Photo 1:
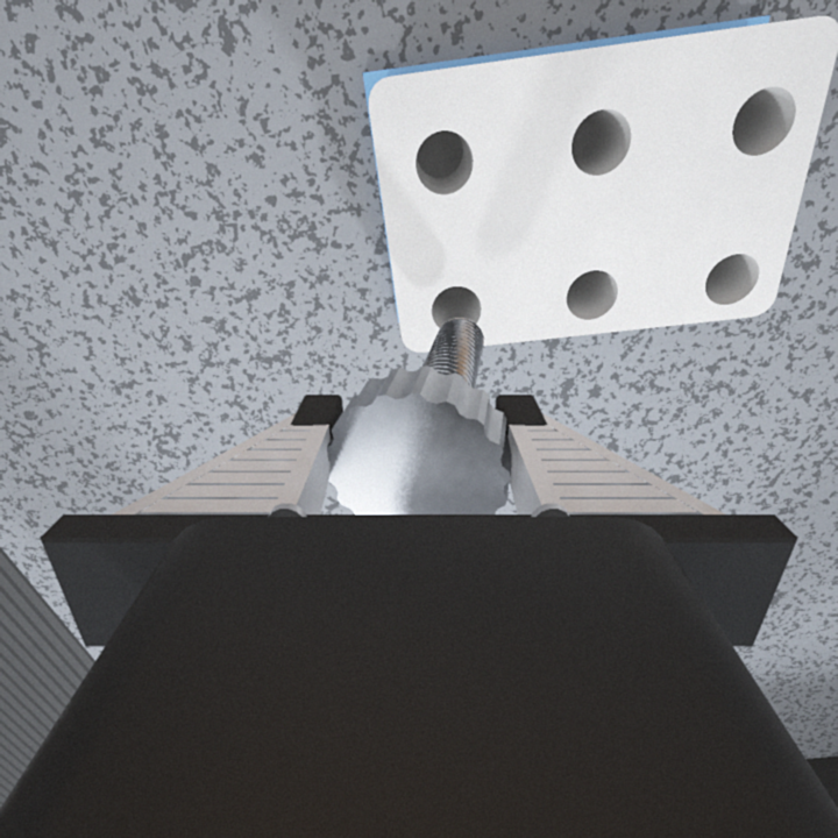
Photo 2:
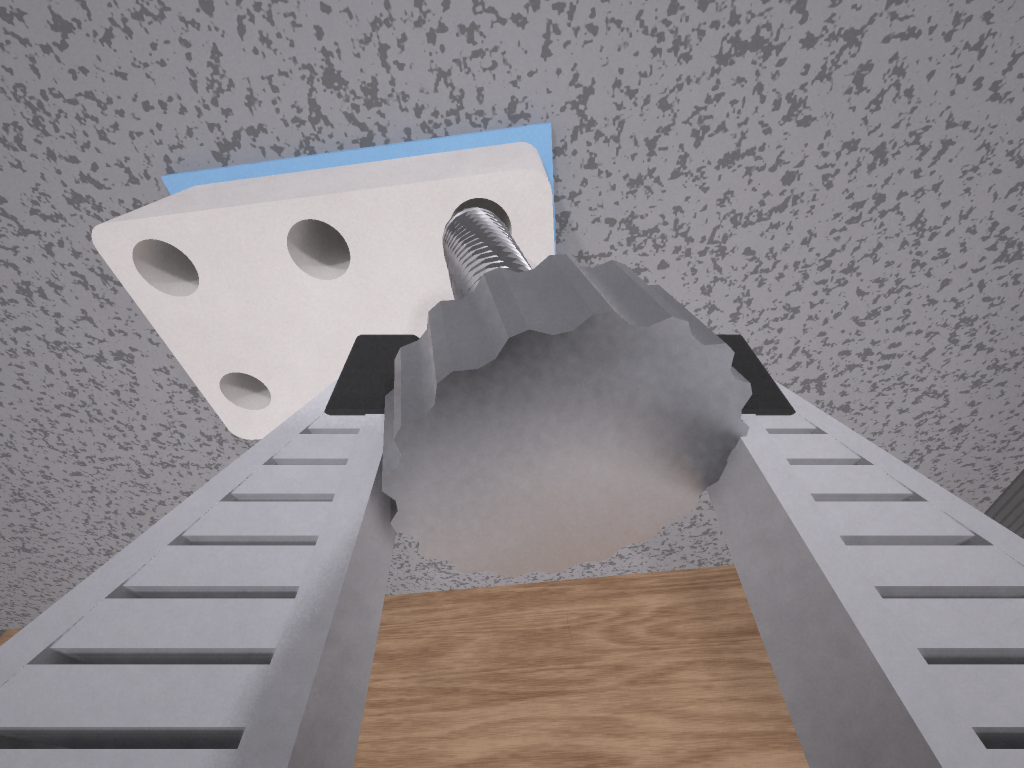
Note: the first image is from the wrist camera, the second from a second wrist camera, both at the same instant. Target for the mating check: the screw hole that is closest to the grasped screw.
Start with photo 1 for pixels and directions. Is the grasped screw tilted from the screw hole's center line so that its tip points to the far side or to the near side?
far side

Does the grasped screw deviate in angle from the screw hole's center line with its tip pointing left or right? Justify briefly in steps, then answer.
Tip at [460, 339]
50 mm back along its center line: [434, 418]
If it were straight, that would be at [475, 421]
The difference has a component of 39.7 px left
At about 4.16 px/mm, that's 39.7 / 4.16 = 9.5 mm
Its tail end leans asin(9.5 / 50) = 11° that way, so its tip points right
So: right

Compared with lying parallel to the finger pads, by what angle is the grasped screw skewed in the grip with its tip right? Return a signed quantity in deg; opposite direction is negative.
11

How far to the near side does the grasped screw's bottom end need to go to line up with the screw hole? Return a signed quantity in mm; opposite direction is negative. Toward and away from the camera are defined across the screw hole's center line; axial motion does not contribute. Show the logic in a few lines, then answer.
Photo 1: tip at [460, 339], screw hole at [456, 310]
Photo 2: tip at [474, 240], screw hole at [480, 231]
Let g be the gap along the axis, d the offset away from photo 1's camera, and s the offset to the right in photo 1
s ≈ -0.3 mm
In photo 1 it looks 9.3 mm out along the axis: 0.34 g + 0.94 d = 9.3
In photo 2 it looks 2.3 mm out along the axis: 0.31 g - 0.88 d + 0.36 s = 2.3
Solving: g = 17.7 mm, d = 3.5 mm
So: 3.5
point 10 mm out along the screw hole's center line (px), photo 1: [458, 321]
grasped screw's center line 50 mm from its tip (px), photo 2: [522, 355]
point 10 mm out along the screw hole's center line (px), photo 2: [478, 244]
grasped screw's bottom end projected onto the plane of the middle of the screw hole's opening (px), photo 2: [478, 218]
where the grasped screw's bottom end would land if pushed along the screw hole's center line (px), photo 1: [457, 320]

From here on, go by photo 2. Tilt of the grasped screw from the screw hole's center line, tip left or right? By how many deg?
left, 11 degrees

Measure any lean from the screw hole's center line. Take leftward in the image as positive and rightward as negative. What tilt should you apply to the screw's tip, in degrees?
-11°
